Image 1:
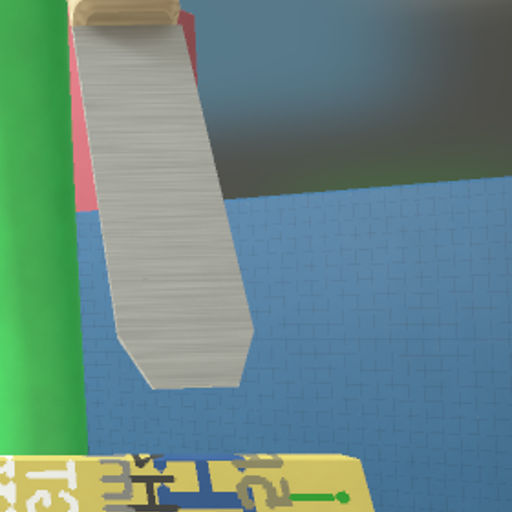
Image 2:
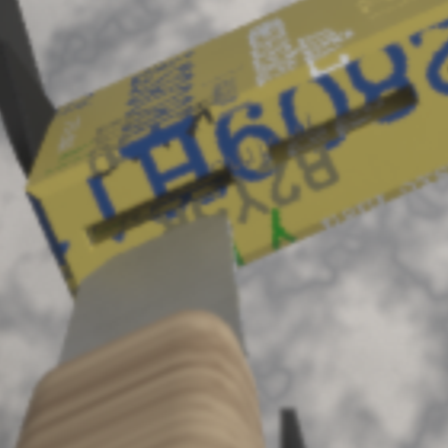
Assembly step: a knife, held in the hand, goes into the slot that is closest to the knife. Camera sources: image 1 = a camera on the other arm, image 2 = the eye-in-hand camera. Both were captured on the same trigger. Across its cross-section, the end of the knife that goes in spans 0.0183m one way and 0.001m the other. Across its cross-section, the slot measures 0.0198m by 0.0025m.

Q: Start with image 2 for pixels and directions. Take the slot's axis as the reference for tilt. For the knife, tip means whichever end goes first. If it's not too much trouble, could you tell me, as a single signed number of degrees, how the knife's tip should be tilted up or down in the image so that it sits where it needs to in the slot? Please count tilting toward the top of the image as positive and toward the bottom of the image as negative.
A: +4.1°
